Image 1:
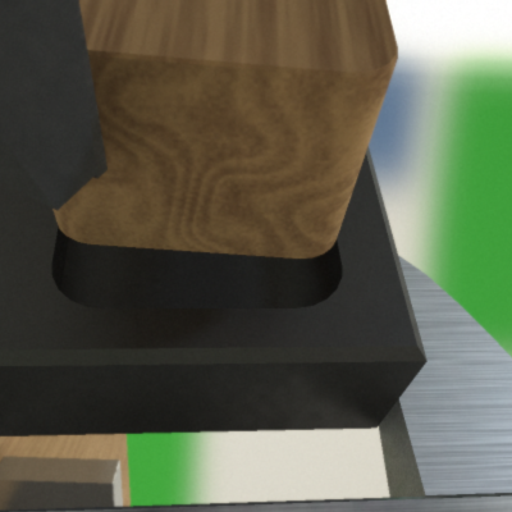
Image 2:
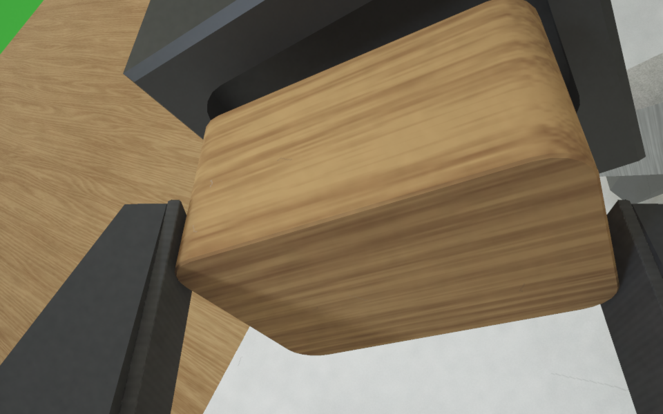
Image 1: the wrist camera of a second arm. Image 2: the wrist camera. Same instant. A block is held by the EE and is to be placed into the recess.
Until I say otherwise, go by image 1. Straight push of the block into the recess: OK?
Not yet. Roll the block 4.5° anticlockwise, as seen from its rear end. Then guide it straight in.
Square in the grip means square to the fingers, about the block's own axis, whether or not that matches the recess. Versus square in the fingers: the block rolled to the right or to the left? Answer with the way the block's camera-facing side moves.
Right
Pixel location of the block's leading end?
[207, 121]
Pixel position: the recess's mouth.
[198, 164]
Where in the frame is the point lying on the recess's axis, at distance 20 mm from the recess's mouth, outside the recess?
[200, 58]
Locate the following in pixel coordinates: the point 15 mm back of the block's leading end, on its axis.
[210, 31]
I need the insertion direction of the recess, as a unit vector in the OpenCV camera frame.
[-0.07, 0.55, 0.83]
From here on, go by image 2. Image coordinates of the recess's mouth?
[391, 113]
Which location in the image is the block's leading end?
[389, 144]
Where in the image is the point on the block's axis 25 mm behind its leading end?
[398, 270]
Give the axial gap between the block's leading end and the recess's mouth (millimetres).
8.8 mm
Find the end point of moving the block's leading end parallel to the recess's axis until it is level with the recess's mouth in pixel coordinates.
[386, 109]
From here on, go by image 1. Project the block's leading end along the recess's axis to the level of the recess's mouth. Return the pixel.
[206, 163]
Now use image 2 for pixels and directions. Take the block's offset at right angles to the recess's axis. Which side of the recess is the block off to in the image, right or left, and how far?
Left, 0.9 mm
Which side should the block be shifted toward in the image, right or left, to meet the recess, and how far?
Right, 0.9 mm
